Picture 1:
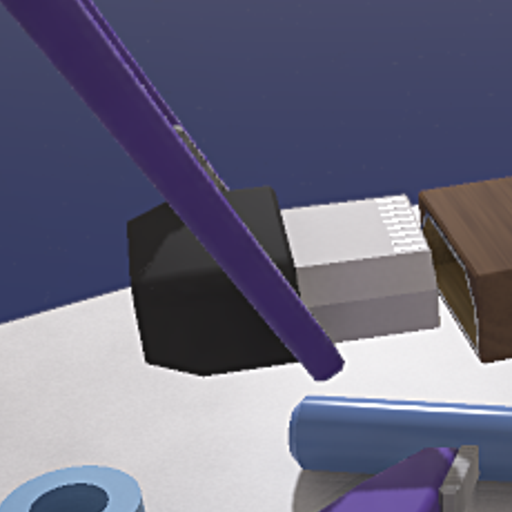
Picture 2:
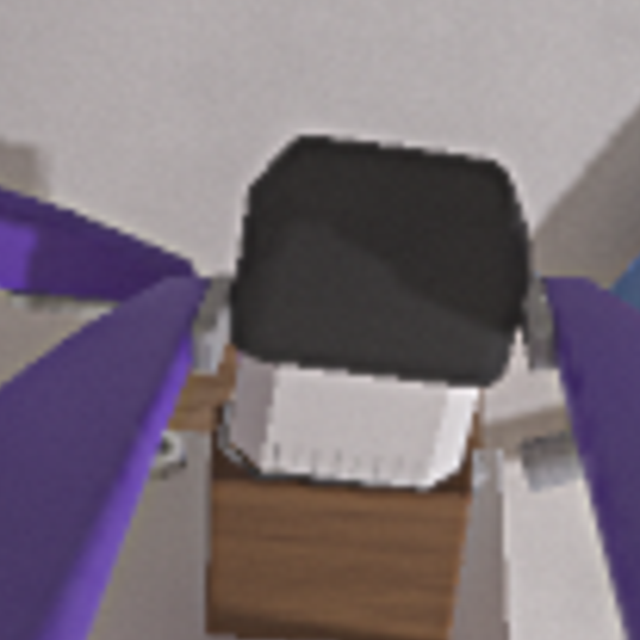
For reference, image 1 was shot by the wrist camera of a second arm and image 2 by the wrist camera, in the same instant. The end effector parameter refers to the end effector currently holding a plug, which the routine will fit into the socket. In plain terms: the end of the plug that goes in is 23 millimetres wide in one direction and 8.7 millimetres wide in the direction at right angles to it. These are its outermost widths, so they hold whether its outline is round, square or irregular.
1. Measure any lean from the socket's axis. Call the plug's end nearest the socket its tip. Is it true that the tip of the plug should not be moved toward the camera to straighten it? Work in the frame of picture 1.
Yes

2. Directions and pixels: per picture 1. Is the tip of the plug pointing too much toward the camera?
Yes

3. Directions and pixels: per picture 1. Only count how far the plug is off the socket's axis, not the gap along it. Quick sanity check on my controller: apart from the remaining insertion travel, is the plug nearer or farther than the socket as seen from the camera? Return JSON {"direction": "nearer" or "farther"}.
{"direction": "nearer"}

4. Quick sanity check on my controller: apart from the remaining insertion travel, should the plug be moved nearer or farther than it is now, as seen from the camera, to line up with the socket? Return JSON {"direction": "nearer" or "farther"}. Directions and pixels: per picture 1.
{"direction": "farther"}
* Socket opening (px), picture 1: [448, 275]

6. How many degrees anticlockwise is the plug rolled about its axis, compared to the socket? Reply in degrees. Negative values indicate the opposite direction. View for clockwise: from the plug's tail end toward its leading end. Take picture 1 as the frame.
0
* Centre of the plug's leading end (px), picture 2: [344, 449]
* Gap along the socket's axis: 3.2 mm
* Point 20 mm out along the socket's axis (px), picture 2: [353, 299]
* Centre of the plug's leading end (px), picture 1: [420, 253]
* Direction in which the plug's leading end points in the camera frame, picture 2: [-0.16, 0.78, 0.60]
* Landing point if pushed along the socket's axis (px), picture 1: [446, 248]

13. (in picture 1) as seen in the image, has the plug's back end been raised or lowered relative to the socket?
it's been raised.

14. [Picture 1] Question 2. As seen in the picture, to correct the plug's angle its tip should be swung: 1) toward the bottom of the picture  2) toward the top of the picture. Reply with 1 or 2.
2
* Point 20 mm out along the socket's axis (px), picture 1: [289, 303]
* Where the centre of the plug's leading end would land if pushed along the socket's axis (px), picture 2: [342, 472]
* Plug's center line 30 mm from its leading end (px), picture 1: [171, 286]
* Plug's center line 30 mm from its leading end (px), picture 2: [392, 215]

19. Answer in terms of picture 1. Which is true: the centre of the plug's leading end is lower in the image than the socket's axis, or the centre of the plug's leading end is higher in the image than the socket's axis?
Higher
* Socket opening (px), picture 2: [341, 447]

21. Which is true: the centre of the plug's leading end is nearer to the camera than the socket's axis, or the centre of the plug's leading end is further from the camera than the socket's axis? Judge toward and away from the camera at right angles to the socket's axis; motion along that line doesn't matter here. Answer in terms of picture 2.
Nearer

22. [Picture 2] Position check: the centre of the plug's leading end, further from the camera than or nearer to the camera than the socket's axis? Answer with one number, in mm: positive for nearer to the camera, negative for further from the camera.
3.6
